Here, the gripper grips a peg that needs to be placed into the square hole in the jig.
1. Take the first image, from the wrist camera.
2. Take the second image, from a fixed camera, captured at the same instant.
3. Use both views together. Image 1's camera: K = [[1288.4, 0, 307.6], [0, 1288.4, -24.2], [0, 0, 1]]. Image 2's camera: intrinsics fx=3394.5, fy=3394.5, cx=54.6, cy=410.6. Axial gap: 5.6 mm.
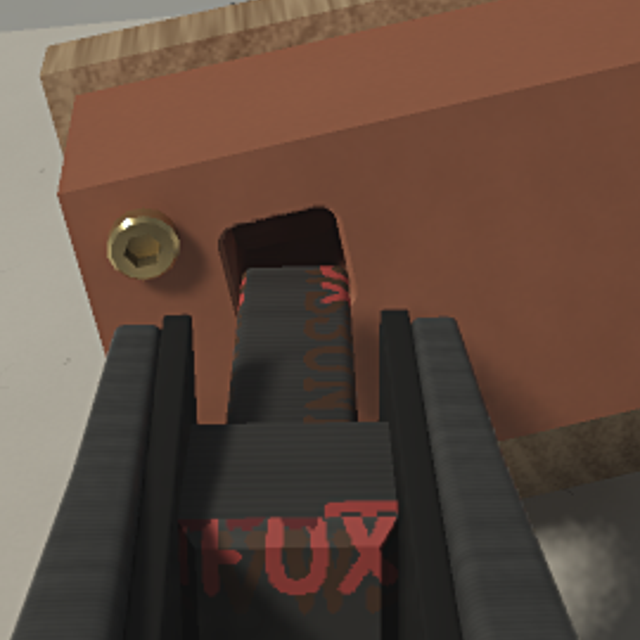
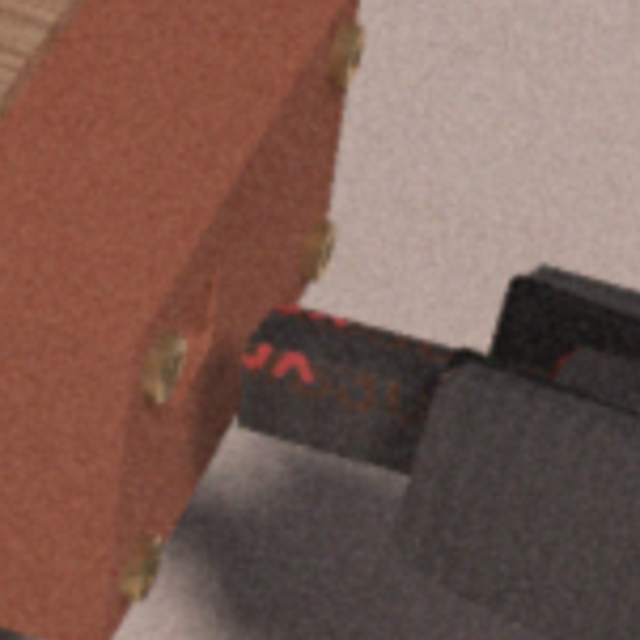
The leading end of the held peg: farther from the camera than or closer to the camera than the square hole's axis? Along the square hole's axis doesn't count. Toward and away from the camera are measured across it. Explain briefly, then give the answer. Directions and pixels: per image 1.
Image 1: tip at (296, 316), square hole at (288, 268)
Image 2: tip at (261, 364), square hole at (194, 336)
Let g be the gap along the axis, d the offset away from image 1's camera, and s the offset to the right in image 1
s ≈ 0.0 mm
In image 1 it looks 3.6 mm out along the axis: 0.52 g + 0.85 d = 3.6
In image 2 it looks 5.6 mm out along the axis: 0.98 g + 0.13 d + 0.16 s = 5.6
Solving: g = 5.6 mm, d = 0.8 mm
Answer: farther
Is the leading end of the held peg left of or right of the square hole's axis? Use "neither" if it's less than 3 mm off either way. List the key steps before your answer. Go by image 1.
Tip at (296, 316), square hole at (288, 268)
Gap along the axis ≈ 5.6 mm
Pushed straight in, it lands at (290, 276)
Its miss has a component of 0.3 px right
Scale that way ≈ 12.46 px/mm
Offset = 0.3 / 12.46 = 0.0 mm
Answer: neither
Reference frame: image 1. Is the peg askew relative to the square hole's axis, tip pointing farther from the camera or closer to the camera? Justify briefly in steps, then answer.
Tip at (296, 316)
30 mm back along its center line: (290, 588)
If it were straight, that would be at (344, 625)
The difference has a component of 42.6 px closer to the camera
At about 14.64 px/mm, that's 42.6 / 14.64 = 2.9 mm
Its back end leans asin(2.9 / 30) = 6° that way, so its tip points farther from the camera
Answer: farther
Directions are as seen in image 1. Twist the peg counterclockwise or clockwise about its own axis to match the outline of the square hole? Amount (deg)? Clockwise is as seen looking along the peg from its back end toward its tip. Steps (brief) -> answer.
Across its tip, its midline runs from (243, 316) to (349, 315)
Matched to the square hole, that would run from (244, 325) to (348, 306)
So it's rolled about 11° clockwise
Answer: counterclockwise, 11 degrees
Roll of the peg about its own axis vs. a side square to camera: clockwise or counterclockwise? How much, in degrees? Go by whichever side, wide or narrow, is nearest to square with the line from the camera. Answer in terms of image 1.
counterclockwise, 2 degrees
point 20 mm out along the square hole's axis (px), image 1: (313, 429)
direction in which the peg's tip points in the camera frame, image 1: [0.00, -0.23, 0.97]
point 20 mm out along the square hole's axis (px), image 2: (439, 410)
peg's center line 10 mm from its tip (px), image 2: (381, 397)
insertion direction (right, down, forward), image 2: [-0.93, -0.29, 0.24]
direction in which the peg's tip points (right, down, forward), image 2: [-0.90, -0.26, 0.36]
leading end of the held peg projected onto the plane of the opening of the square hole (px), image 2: (193, 344)
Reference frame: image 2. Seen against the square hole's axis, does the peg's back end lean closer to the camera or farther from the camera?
closer
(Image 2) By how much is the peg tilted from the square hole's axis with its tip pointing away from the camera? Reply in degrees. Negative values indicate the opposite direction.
7
